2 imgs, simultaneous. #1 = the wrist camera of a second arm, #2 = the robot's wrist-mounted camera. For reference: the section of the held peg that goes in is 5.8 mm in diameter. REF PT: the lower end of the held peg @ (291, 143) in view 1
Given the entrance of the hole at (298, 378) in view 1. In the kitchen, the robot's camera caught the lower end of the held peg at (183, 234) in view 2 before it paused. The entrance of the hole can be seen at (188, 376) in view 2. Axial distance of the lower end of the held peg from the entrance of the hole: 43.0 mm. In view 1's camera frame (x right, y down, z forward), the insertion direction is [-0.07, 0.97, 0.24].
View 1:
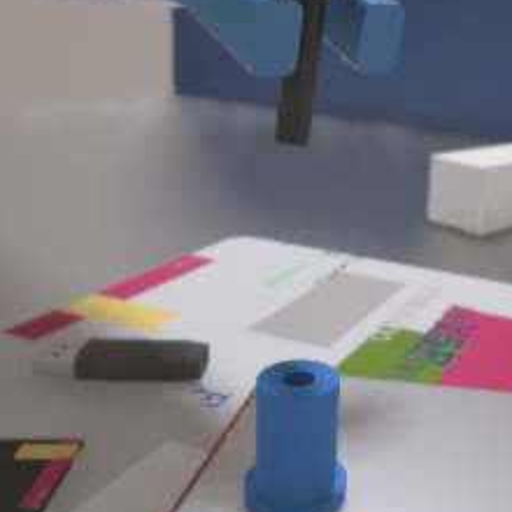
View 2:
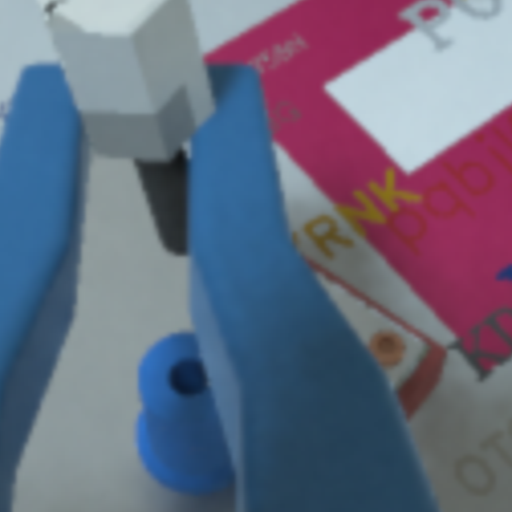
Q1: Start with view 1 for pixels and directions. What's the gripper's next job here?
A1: Swing the held peg's top 5° left and 3° towards the camera, pivoting on its bottom. Move the held peg 2.2 mm right and 0.8 mm towards the camera. Then guide it straight in.
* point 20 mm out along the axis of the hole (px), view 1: (301, 274)
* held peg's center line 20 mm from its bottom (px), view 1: (305, 21)
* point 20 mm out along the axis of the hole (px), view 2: (180, 313)
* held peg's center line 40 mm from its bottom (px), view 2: (117, 18)
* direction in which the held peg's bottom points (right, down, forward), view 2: [0.15, 0.62, 0.77]
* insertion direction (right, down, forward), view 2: [0.05, 0.62, 0.78]
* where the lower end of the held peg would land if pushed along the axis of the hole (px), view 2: (200, 386)
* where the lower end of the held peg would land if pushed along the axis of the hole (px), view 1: (286, 376)
